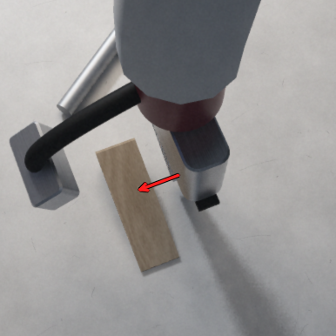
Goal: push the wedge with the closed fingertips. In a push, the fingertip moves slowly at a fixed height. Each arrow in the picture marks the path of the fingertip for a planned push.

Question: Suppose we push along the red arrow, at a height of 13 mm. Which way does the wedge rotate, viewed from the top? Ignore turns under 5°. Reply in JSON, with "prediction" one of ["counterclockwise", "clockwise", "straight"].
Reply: {"prediction": "straight"}
